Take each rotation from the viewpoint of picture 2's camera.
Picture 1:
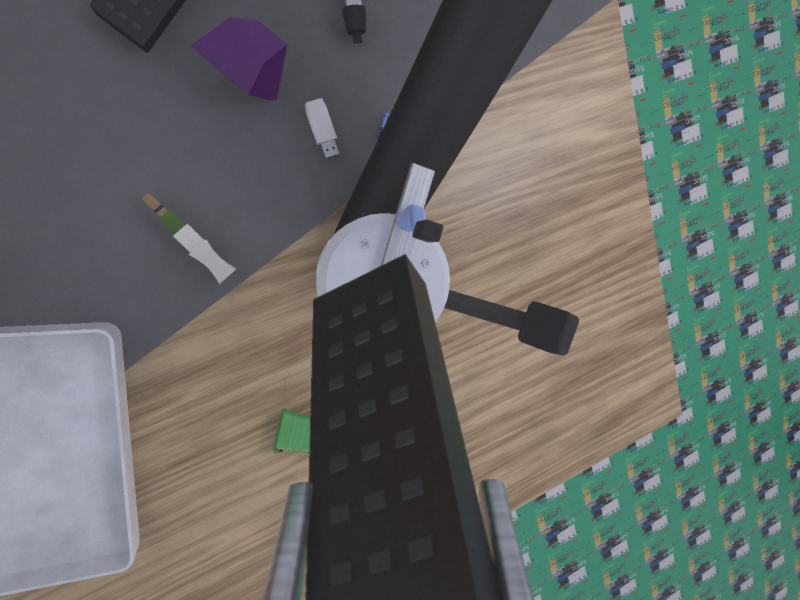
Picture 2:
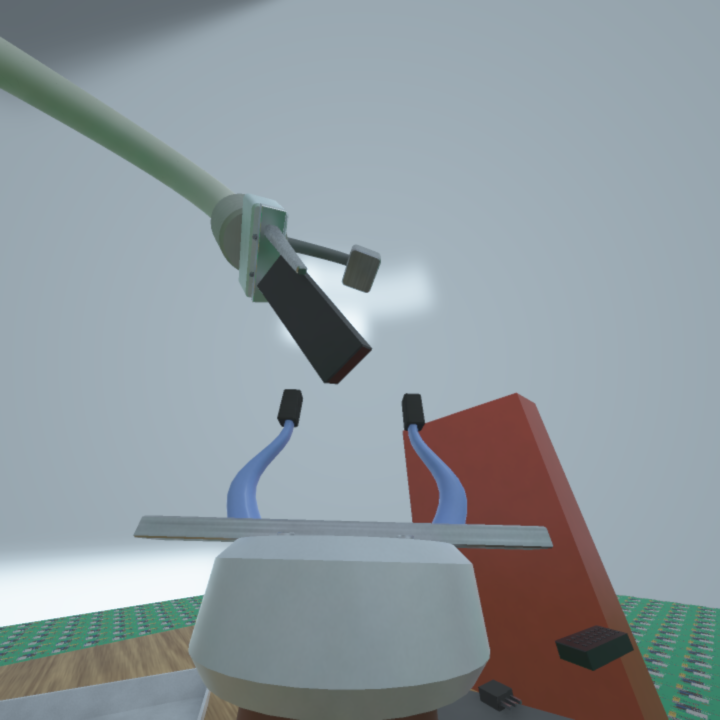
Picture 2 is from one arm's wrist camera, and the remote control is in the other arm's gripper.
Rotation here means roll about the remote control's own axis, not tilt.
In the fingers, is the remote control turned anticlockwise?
no
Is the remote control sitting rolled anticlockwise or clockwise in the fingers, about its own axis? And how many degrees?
27.9° clockwise
